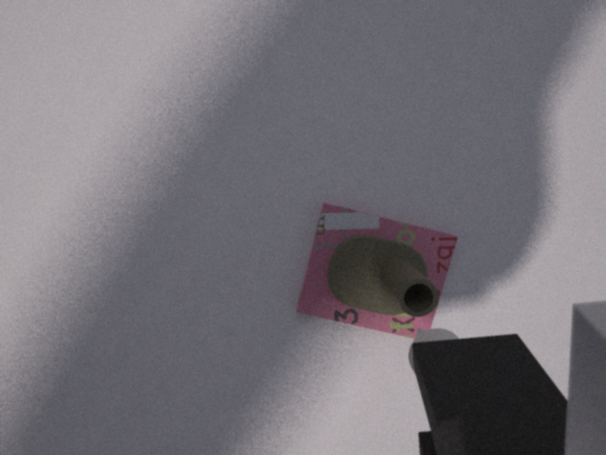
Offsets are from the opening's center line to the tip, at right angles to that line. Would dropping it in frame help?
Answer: No

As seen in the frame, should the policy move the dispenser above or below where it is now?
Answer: Above

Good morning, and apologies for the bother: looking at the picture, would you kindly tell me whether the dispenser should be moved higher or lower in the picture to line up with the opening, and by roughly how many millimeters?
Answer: Higher, by 7 mm

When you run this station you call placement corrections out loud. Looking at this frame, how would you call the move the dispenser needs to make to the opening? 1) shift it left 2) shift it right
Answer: 2
